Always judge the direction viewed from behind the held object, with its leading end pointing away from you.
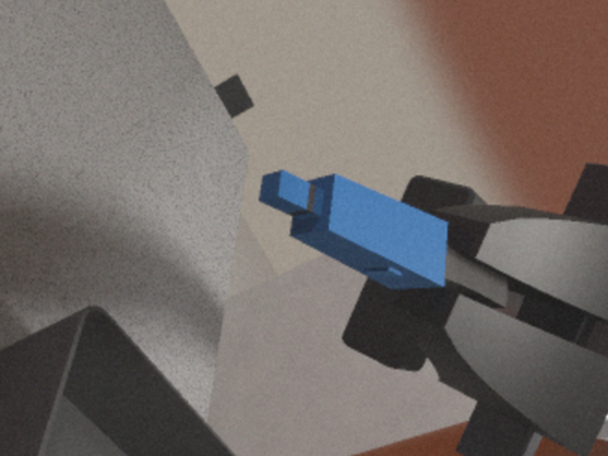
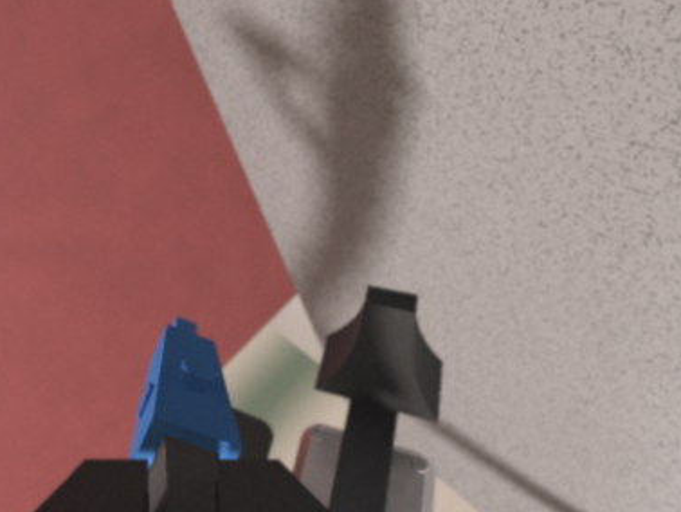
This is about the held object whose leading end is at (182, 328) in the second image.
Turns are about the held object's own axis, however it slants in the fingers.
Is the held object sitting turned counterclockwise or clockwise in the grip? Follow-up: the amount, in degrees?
clockwise, 22°

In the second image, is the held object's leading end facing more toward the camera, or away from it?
away

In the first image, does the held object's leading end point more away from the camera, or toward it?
toward

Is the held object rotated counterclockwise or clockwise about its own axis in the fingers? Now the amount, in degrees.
clockwise, 22°
